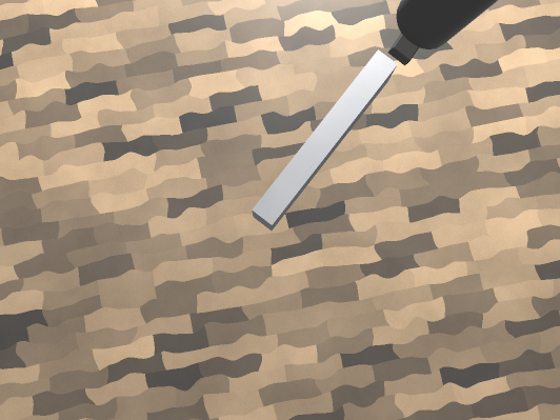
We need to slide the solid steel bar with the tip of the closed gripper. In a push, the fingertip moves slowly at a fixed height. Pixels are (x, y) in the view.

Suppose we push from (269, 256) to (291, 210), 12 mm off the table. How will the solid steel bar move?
It slides along with almost no turn.
